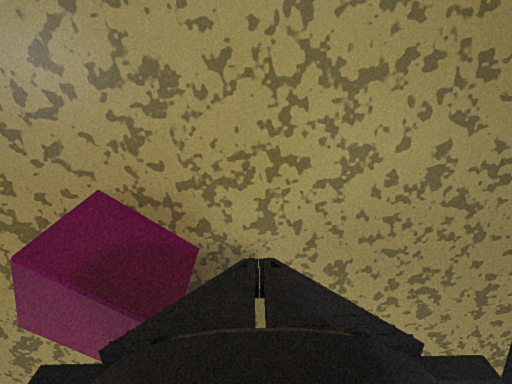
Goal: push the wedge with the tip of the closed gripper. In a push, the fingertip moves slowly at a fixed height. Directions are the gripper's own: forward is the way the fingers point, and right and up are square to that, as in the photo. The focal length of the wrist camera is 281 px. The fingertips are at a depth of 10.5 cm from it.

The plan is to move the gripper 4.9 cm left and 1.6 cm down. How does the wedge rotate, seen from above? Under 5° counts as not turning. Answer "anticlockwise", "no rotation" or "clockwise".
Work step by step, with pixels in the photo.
The push goes from (258, 264) to (135, 299).
In the photo, it goes mostly left.
The center of mass is at (101, 293). Projected to the push's height, it's at (89, 311).
The push's line passes through the center of mass.
Pushing left, through the center of mass, slides it with almost no turn.
Answer: no rotation
